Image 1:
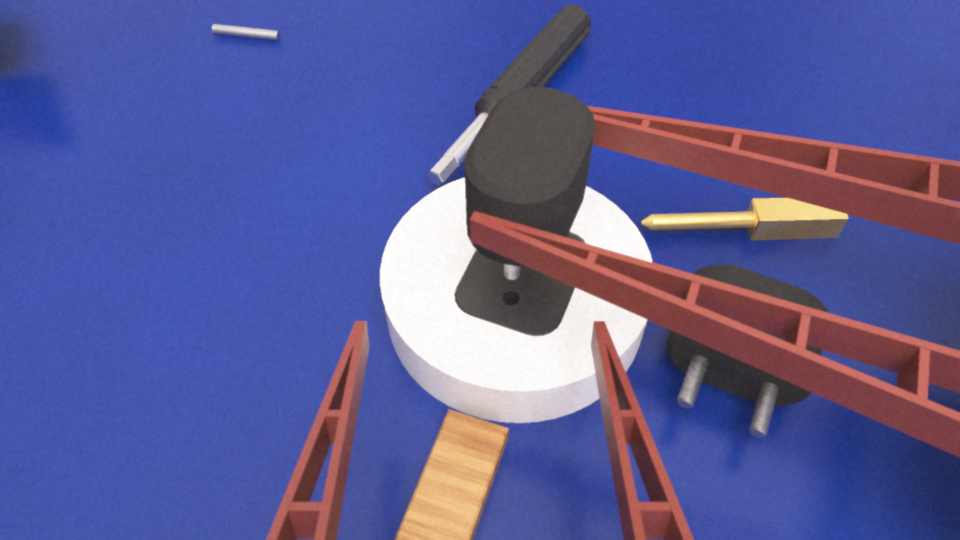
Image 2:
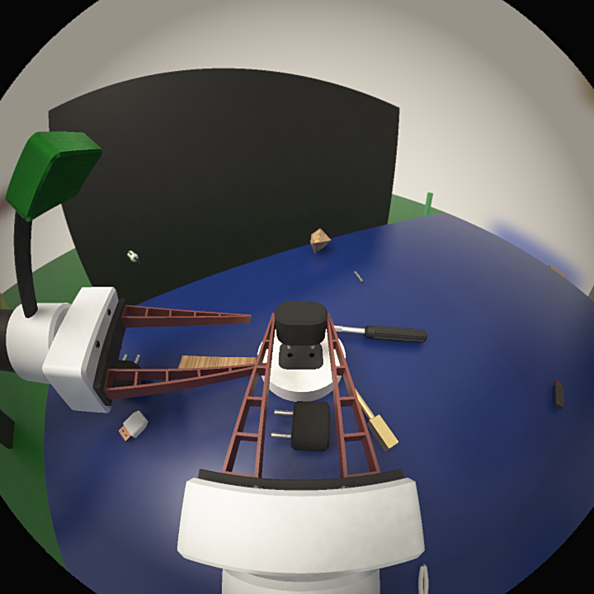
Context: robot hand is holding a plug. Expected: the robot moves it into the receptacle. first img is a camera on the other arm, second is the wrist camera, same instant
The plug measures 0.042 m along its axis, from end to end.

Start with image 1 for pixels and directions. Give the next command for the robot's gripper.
It's lined up and straight, so guide it straight in.
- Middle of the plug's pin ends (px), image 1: [524, 248]
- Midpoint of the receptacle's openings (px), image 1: [522, 271]
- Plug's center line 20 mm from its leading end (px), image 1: [527, 199]
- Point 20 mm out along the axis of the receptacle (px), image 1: [525, 226]
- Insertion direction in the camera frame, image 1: [0.01, 0.60, 0.80]
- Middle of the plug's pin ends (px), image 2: [300, 347]
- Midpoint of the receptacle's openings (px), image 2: [300, 354]
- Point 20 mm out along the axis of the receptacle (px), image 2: [300, 340]
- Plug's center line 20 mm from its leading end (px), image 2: [300, 331]
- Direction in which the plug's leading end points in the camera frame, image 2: [0.00, 0.79, 0.61]
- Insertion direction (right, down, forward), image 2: [0.00, 0.79, 0.61]
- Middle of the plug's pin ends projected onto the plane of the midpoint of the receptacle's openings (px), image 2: [300, 354]
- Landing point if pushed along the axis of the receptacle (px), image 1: [522, 271]
